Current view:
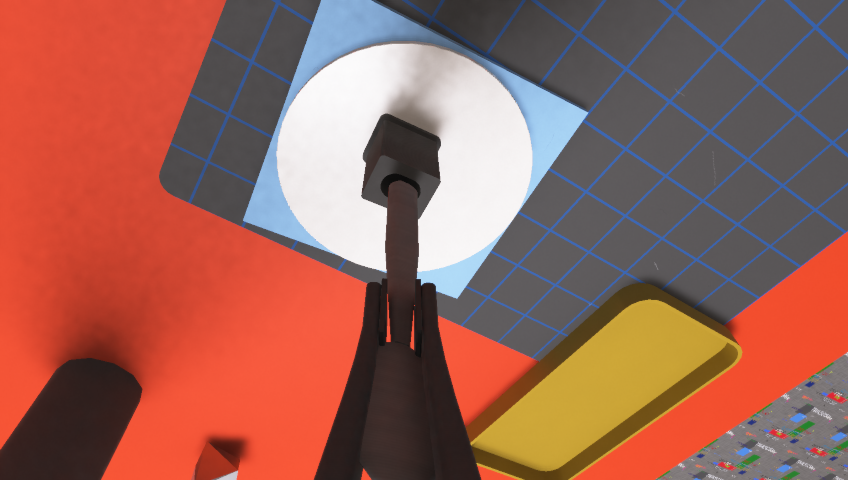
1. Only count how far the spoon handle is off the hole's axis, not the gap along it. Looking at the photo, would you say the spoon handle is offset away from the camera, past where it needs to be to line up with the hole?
No
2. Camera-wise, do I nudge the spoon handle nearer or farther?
farther
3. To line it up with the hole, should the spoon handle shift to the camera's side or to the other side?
the other side
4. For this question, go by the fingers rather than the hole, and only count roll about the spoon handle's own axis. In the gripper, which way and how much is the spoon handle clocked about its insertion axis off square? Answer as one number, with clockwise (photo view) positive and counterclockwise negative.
24.3°
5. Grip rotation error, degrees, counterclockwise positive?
-24.3°
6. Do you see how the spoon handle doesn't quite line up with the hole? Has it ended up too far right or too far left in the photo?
It's ended up too far right.
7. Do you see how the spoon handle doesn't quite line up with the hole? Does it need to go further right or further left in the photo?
It needs to go further left.
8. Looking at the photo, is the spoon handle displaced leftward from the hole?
No
